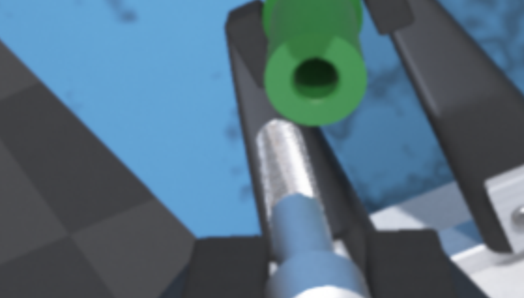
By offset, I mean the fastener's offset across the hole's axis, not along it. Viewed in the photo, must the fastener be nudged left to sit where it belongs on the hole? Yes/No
No

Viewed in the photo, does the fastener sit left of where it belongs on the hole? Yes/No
Yes

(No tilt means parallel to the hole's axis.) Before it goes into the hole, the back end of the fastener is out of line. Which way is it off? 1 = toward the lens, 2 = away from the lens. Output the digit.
1

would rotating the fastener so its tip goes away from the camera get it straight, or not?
no

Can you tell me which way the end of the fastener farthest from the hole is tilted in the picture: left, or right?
Right

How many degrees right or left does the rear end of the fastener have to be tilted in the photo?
7° left.

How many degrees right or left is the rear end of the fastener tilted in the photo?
7° right.

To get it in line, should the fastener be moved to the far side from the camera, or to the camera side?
To the camera side, 4 mm.

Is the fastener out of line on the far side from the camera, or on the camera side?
On the far side from the camera, 4 mm.
